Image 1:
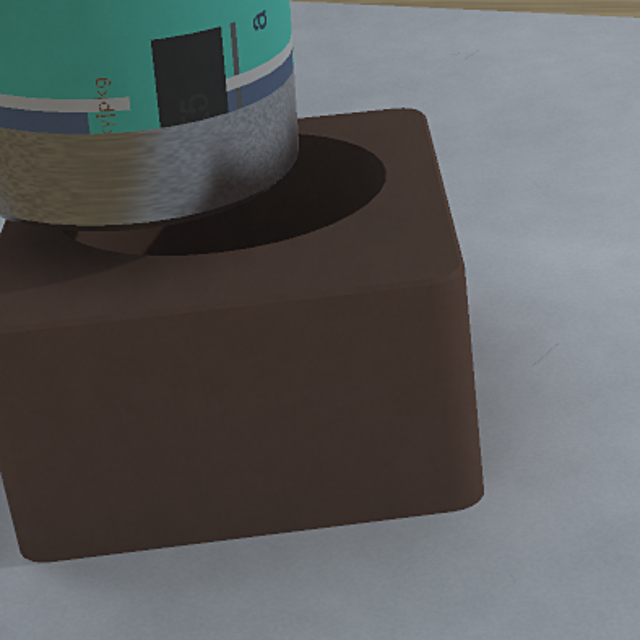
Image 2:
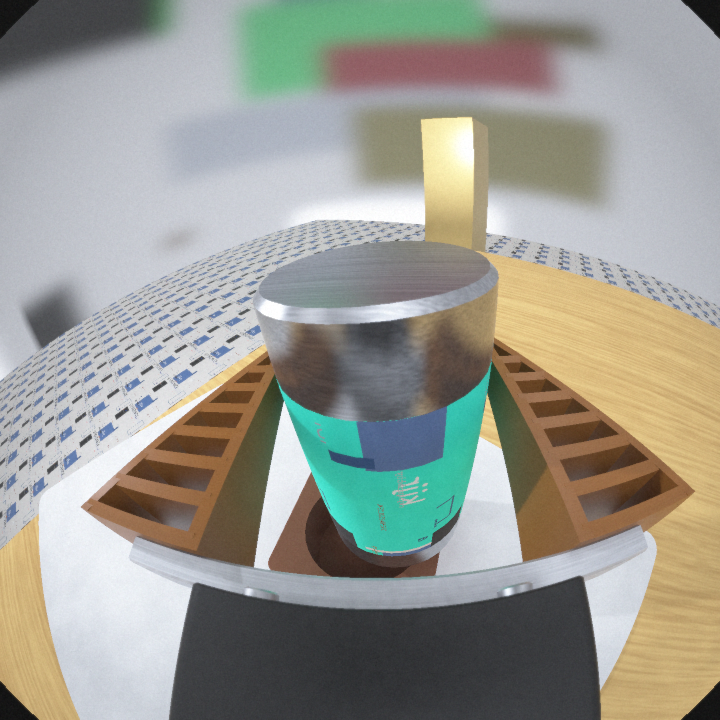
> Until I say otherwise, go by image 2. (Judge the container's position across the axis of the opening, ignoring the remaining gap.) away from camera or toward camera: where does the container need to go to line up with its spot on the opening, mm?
toward camera, 3.9 mm

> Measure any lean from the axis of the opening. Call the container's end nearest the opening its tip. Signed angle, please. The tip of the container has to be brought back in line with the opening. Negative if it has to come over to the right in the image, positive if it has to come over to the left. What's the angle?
2.8°

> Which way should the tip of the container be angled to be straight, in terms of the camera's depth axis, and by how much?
Away from the camera, 3.3°

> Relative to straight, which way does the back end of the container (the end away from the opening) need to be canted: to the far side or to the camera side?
Camera side

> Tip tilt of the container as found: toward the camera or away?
As found, the tip is tilted 3.3° toward the camera.

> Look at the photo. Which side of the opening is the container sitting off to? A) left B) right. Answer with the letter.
B

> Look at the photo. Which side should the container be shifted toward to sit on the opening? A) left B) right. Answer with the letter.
A
